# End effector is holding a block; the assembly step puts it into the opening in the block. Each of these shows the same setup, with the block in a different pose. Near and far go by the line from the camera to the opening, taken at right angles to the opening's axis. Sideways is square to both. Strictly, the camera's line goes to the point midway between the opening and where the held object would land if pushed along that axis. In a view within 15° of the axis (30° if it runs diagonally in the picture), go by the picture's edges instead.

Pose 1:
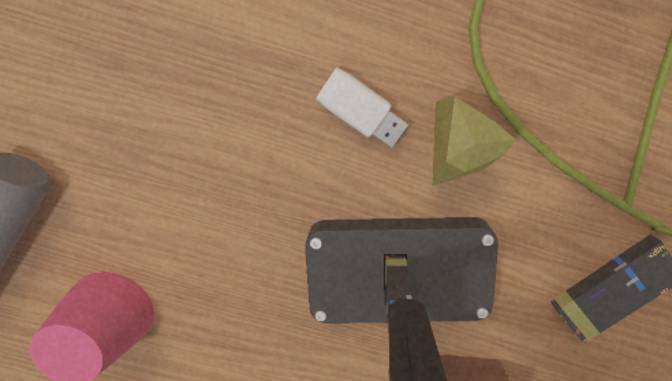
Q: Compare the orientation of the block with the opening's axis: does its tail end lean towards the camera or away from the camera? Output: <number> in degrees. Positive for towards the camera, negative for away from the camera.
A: 0

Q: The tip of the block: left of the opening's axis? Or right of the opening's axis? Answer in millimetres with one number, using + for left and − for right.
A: 0.0
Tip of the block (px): (395, 280)
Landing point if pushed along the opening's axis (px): (395, 279)

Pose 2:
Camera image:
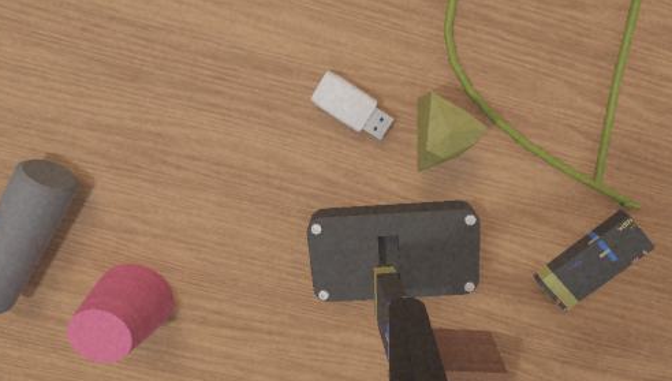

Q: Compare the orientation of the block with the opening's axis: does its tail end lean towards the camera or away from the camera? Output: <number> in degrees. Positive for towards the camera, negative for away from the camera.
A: 5

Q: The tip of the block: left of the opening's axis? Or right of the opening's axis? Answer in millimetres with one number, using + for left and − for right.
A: 4.3
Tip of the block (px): (383, 289)
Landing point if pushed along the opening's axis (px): (381, 265)

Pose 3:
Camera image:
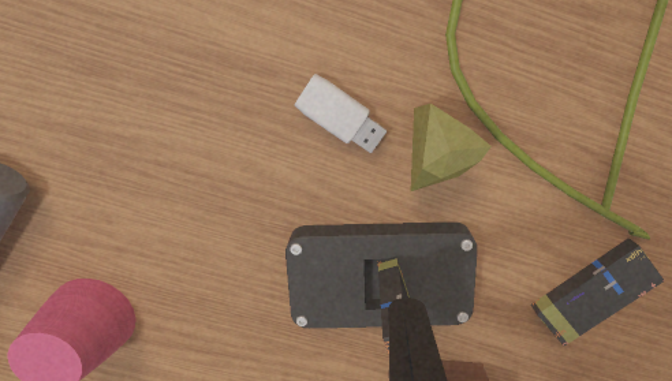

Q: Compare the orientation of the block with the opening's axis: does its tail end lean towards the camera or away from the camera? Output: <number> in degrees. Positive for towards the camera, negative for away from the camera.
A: 1

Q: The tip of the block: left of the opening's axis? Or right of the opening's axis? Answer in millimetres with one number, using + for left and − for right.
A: -9.1
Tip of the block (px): (394, 281)
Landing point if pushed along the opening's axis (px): (394, 281)

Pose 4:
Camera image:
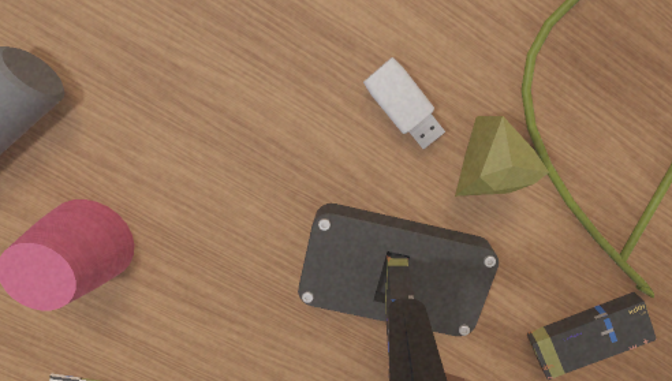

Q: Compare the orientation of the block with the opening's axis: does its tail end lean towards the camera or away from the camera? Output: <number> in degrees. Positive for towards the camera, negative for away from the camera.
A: 0

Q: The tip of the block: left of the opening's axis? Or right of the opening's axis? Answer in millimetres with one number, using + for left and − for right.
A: -2.0
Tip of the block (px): (395, 280)
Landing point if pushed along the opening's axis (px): (395, 279)

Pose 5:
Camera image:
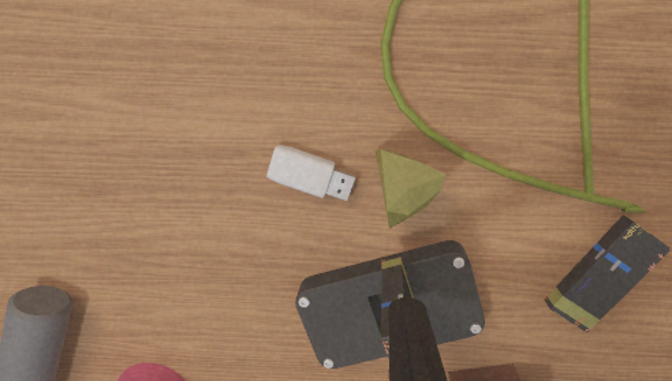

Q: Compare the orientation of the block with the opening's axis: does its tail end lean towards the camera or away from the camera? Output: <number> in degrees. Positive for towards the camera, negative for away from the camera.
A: 0

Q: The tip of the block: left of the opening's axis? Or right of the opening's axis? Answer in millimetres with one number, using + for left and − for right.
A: -7.6
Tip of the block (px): (398, 280)
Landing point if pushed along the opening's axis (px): (398, 274)

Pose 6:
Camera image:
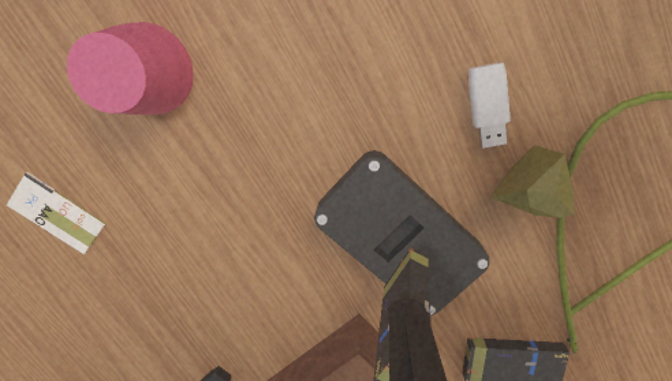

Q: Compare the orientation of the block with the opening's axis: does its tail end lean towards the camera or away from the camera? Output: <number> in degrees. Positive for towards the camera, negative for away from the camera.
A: -4

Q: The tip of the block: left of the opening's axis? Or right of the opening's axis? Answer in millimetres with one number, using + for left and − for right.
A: -0.7
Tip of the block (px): (405, 271)
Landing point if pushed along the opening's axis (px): (401, 247)

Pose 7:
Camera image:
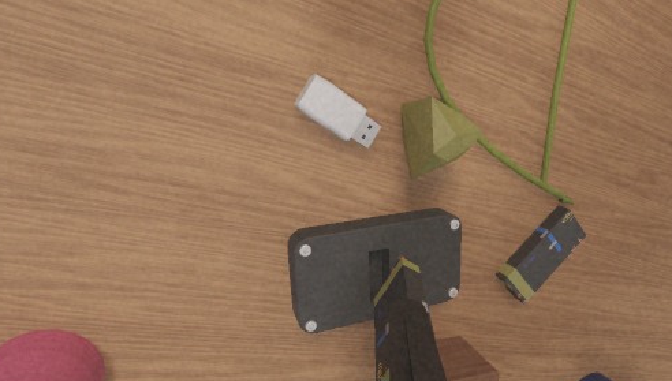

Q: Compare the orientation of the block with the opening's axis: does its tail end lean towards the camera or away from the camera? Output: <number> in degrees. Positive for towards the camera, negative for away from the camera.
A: 12

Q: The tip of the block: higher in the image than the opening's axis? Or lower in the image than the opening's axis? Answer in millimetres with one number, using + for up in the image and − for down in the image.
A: 3.7
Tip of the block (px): (395, 280)
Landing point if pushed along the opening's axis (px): (385, 270)

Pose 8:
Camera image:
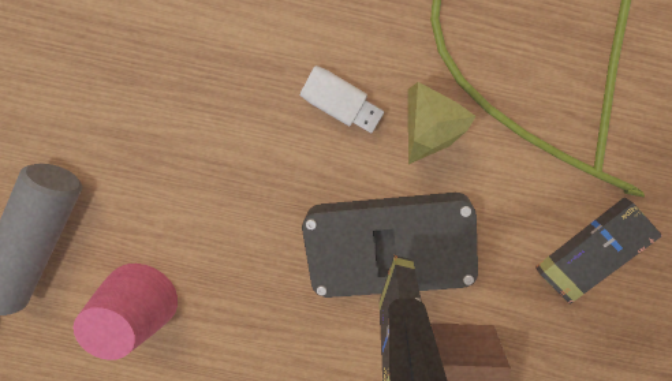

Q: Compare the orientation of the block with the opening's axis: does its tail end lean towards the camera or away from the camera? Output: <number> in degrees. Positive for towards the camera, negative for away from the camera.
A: 0

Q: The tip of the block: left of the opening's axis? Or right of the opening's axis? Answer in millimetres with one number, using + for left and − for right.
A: -4.7
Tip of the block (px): (395, 280)
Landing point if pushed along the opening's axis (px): (394, 257)
